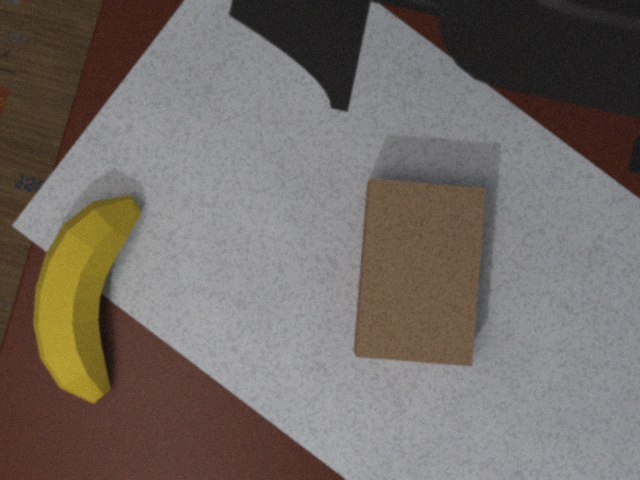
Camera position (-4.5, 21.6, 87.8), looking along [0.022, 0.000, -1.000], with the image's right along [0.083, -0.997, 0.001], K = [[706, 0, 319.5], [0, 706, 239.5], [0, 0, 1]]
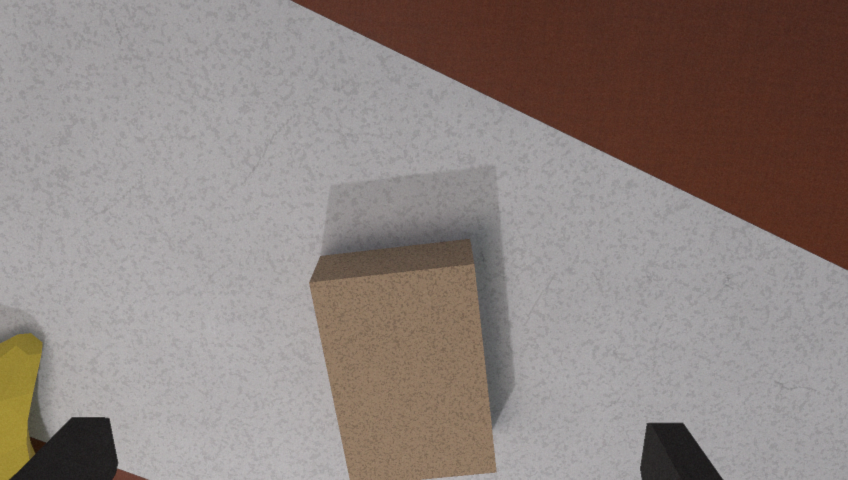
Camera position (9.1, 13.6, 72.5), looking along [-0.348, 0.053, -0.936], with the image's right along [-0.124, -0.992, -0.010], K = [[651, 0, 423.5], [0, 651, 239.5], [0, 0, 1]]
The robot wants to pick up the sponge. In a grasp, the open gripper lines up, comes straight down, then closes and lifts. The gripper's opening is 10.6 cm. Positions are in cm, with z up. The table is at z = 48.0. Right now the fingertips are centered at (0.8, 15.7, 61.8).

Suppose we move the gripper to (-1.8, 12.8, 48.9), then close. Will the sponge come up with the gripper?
No

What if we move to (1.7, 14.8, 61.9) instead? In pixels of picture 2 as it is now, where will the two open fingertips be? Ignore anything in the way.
(142, 403) and (689, 408)

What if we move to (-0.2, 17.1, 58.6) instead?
(127, 399) and (546, 403)

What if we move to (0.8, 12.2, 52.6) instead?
(341, 253) and (664, 255)

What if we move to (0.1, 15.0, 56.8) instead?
(229, 344) and (613, 348)
